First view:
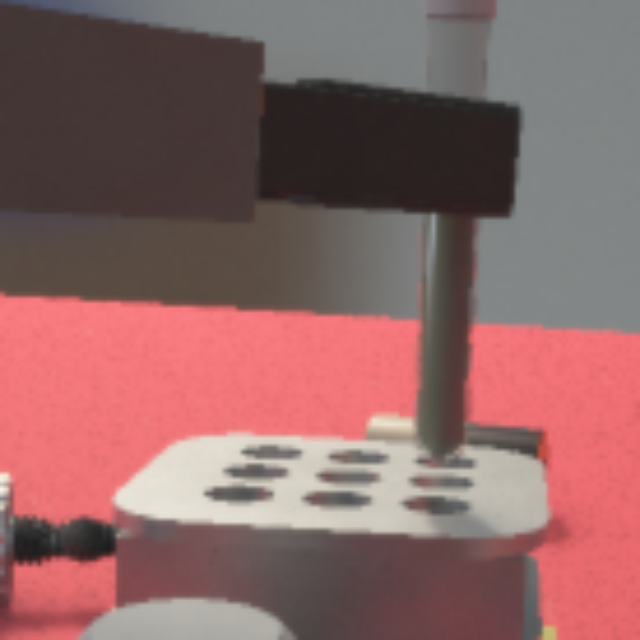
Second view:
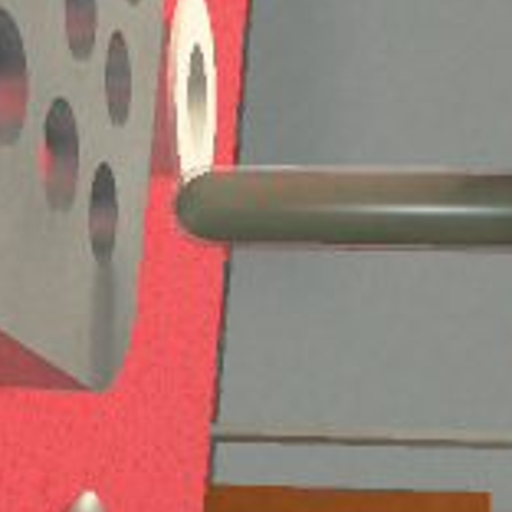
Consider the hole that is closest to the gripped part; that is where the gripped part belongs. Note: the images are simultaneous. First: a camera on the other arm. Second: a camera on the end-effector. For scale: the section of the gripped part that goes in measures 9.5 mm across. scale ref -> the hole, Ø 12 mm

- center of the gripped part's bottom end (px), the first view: (439, 460)
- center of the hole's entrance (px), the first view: (436, 505)
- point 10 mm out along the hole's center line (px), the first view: (439, 447)
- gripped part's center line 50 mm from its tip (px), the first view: (453, 157)
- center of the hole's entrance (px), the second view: (104, 214)
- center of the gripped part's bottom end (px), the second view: (169, 206)
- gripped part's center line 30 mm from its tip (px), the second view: (431, 209)
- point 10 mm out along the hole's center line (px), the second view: (190, 215)
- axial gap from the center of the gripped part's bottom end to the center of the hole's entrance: 0.007 m
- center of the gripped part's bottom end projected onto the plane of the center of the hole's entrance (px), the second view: (105, 205)
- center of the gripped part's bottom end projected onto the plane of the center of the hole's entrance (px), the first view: (437, 503)

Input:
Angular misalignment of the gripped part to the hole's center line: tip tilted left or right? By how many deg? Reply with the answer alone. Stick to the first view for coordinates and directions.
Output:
right, 0.1°

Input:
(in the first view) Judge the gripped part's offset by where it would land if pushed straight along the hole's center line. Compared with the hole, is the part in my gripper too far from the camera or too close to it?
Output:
It's too far from the camera.

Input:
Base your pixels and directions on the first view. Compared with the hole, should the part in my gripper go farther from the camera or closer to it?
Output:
It should go closer to the camera.

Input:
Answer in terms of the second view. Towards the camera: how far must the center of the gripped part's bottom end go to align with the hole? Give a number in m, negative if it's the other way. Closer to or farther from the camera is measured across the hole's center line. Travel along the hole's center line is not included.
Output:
0.000
